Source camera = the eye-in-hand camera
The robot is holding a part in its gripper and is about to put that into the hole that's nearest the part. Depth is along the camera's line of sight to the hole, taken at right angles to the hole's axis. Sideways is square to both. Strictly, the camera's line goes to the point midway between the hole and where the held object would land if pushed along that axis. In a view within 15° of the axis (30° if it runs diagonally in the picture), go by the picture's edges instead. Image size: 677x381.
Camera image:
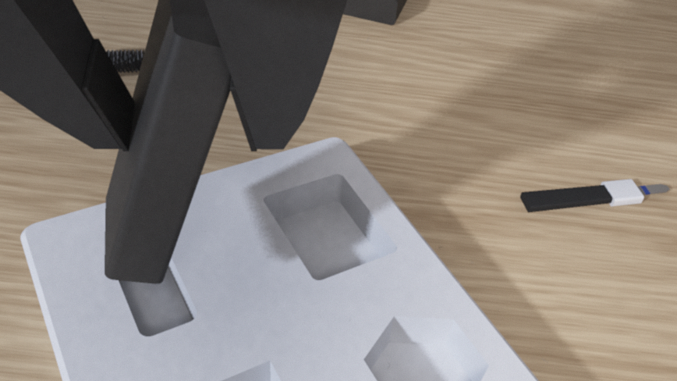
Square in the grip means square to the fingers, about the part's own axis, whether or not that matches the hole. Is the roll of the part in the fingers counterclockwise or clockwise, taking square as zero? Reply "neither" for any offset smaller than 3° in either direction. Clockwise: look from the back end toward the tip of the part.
counterclockwise

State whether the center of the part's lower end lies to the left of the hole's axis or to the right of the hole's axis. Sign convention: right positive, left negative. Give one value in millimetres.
-2.0

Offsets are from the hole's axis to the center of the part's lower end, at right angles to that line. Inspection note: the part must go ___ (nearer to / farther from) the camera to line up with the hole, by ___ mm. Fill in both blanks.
Farther from, 3.4 mm

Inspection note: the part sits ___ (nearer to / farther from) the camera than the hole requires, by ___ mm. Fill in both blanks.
Nearer to, 3.4 mm

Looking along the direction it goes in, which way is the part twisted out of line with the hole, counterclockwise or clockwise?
It's twisted 15° clockwise out of line.

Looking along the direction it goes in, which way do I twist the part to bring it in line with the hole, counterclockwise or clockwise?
Twist it 15° counterclockwise.

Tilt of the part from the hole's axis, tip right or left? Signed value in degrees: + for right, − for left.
-21

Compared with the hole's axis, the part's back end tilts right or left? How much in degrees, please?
21° right

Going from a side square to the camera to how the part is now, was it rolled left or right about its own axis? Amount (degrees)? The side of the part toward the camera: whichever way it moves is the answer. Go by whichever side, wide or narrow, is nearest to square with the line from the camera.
12° right

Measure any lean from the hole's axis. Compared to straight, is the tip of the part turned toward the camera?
Yes

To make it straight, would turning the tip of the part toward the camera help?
No
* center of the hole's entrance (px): (152, 284)
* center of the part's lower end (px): (133, 237)
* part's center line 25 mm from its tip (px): (156, 161)
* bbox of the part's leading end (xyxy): [104, 193, 164, 284]
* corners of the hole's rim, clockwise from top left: (107, 252), (160, 235), (200, 318), (142, 339)
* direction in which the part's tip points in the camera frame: [-0.41, 0.75, 0.52]
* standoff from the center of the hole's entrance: 24.5 mm
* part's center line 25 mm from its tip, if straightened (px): (116, 165)
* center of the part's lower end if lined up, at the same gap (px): (139, 226)
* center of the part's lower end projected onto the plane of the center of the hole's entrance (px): (147, 294)
